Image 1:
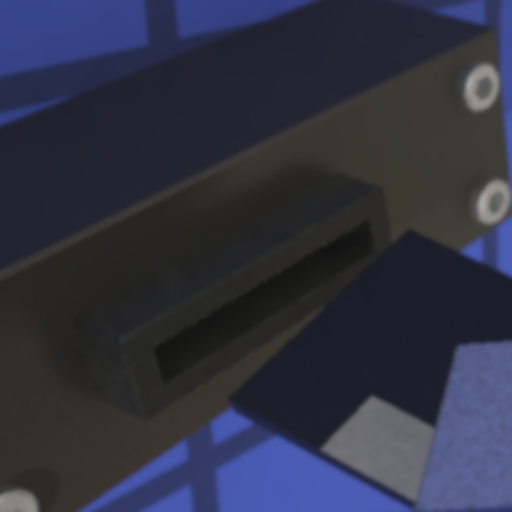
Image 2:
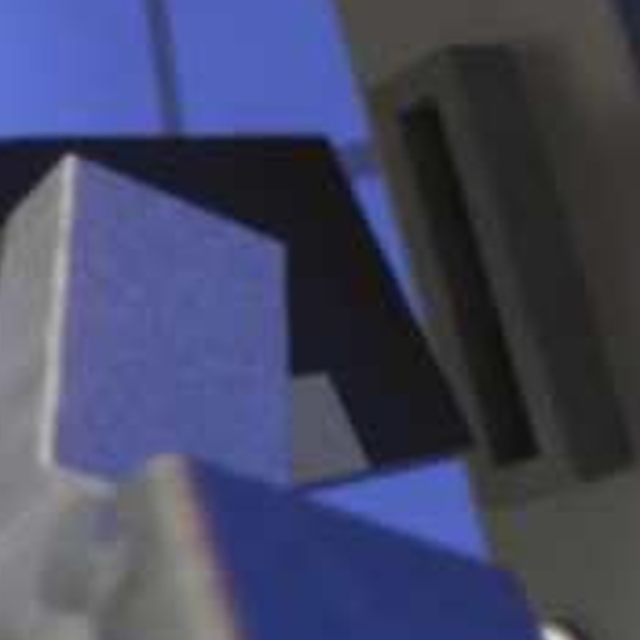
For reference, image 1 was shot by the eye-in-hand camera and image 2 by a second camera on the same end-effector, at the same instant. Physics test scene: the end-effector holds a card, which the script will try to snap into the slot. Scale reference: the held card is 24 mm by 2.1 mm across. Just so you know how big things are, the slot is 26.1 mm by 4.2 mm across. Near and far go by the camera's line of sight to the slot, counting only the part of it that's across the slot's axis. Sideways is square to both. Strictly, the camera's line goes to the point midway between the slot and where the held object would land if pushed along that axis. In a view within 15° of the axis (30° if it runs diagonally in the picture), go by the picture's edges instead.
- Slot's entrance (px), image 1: [275, 295]
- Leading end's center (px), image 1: [325, 314]
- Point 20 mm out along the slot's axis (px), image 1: [431, 358]
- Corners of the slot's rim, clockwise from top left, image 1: [154, 348], [371, 218], [376, 251], [165, 385]
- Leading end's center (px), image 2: [391, 291]
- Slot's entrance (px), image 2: [463, 277]
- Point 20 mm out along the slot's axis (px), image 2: [242, 315]
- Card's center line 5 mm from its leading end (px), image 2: [343, 296]
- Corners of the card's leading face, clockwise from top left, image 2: [310, 150], [329, 133], [480, 444], [458, 459]
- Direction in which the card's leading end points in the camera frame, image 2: [0.58, 0.08, 0.81]
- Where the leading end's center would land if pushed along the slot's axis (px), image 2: [460, 279]
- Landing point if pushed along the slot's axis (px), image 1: [274, 293]
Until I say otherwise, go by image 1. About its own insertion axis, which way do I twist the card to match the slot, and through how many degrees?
Clockwise, through 14 degrees.
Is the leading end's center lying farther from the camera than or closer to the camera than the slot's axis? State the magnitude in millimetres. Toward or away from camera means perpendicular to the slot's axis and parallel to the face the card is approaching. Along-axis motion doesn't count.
Closer, 0.3 mm
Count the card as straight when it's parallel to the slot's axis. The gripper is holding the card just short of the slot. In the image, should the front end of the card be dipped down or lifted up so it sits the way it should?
down
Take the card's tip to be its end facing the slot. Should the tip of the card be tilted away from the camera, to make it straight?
Yes
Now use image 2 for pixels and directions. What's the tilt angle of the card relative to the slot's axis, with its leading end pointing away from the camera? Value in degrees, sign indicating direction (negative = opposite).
7
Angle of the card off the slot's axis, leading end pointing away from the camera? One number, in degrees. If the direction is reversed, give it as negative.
7
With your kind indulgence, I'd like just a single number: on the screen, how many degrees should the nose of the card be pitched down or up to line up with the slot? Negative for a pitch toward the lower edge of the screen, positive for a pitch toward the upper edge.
+2°
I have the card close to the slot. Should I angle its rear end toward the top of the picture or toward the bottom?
Bottom
